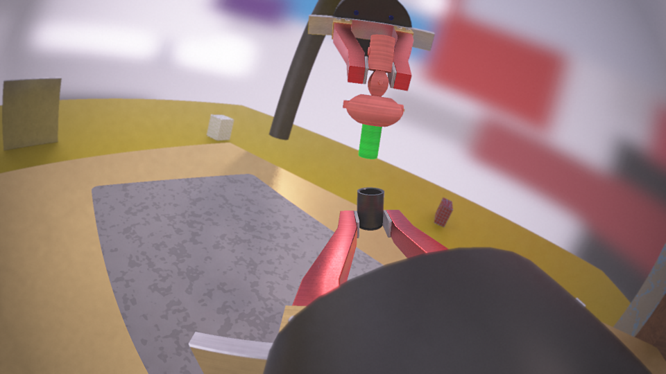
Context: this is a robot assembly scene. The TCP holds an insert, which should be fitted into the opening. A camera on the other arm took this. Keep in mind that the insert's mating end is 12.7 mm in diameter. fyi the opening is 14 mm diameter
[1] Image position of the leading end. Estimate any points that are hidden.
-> (367, 156)
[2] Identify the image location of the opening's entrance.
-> (370, 191)
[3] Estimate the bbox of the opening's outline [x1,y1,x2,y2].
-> [360, 188, 381, 194]
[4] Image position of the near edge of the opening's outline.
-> (370, 194)
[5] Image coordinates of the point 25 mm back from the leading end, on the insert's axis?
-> (373, 118)
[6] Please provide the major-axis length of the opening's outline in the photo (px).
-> 21
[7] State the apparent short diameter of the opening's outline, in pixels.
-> 6
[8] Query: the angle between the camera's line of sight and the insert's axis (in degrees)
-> 76
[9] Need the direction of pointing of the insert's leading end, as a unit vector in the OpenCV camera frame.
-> [-0.10, 0.93, 0.36]
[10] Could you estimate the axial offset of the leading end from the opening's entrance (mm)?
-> 22.1
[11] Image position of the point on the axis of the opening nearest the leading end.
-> (371, 157)
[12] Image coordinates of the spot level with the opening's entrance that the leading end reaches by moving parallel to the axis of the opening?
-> (367, 189)
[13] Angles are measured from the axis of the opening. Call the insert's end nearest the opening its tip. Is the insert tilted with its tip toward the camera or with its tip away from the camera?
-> It's tilted 5° with its tip away from the camera.
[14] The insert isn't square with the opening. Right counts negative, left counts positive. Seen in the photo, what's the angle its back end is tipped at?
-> -7°
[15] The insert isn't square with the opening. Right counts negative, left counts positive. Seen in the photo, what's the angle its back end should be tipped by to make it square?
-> 7°
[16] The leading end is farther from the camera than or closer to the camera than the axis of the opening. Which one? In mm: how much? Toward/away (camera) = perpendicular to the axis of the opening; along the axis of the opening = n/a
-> Hard to tell from this view: somewhere between 3.0 mm closer and 7.0 mm farther. A closer look or another angle would help.
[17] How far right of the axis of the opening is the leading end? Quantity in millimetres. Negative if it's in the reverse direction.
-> -2.4
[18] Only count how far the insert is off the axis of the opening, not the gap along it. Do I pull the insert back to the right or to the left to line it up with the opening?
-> right
